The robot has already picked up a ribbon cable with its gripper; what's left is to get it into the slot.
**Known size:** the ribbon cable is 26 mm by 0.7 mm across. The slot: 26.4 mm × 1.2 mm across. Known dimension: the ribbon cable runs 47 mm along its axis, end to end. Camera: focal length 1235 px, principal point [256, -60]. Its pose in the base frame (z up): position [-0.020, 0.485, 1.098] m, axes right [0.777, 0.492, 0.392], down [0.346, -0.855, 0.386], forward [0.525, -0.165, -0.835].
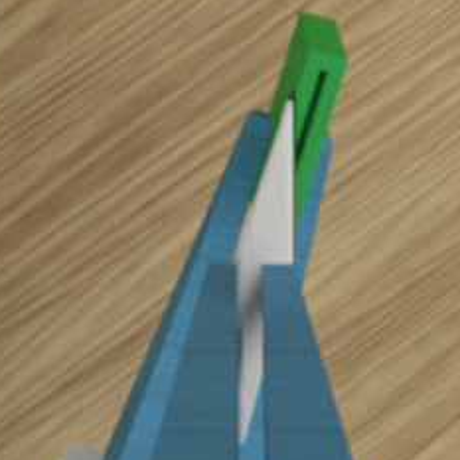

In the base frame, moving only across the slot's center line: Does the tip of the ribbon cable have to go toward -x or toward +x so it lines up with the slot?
+x
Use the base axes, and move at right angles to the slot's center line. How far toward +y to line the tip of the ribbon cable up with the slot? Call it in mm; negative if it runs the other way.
1
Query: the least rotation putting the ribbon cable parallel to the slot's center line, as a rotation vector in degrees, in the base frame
[-8, 7, -4]
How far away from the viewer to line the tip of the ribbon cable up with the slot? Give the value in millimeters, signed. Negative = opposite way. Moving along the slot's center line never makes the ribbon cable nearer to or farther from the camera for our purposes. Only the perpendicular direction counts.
0
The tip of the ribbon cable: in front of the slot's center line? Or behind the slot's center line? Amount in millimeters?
0 mm
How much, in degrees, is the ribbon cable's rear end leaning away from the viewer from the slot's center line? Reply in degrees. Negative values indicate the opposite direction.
3
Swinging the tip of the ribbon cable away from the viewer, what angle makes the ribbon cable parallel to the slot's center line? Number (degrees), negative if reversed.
3
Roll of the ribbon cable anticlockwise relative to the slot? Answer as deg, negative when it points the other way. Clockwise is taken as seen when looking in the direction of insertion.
16
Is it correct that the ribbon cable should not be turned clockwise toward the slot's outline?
No
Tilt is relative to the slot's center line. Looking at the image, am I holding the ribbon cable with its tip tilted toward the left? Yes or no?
No
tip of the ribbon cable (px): [293, 168]
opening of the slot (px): [299, 147]
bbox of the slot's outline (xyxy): [273, 70, 327, 222]
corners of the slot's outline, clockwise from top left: [320, 70], [327, 72], [280, 222], [273, 221]
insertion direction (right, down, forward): [-0.02, -0.20, 0.98]
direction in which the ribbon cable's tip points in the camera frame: [0.16, -0.28, 0.95]
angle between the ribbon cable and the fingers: 10°
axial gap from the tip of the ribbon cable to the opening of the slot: 9 mm
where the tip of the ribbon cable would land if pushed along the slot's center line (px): [290, 146]
